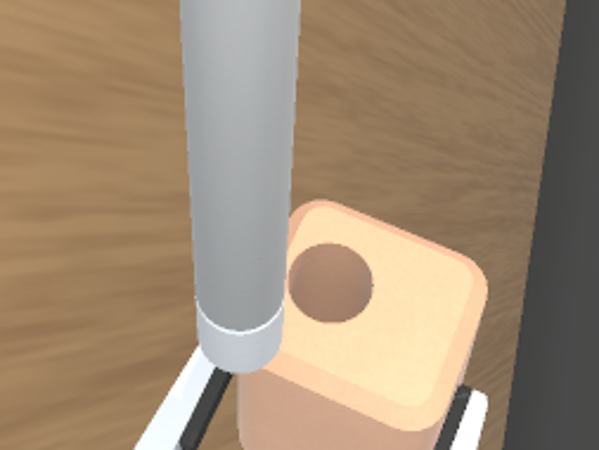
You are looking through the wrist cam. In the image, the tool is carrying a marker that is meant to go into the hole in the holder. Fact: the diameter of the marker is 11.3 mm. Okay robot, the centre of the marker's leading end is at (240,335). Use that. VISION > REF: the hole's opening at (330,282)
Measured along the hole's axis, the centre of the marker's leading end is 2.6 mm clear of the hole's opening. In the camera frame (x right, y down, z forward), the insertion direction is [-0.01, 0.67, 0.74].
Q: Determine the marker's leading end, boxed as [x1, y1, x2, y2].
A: [205, 302, 275, 369]

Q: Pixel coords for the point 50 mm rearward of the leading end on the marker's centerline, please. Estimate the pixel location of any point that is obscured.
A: (240,133)

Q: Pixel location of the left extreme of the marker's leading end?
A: (205,332)

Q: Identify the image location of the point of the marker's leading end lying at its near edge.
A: (237,369)

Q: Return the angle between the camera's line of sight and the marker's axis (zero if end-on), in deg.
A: 24 deg

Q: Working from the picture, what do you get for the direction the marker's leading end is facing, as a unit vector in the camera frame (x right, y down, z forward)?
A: [-0.01, 0.67, 0.74]

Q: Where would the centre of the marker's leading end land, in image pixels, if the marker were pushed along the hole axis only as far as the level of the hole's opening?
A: (240,343)

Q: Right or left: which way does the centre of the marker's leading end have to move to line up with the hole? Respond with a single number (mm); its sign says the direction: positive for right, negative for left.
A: 11.9

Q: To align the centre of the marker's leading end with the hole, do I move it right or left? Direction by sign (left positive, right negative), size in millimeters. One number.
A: -11.9

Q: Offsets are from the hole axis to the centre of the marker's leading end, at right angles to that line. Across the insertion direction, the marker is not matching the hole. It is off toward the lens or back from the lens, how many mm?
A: Toward the lens, 9.5 mm.
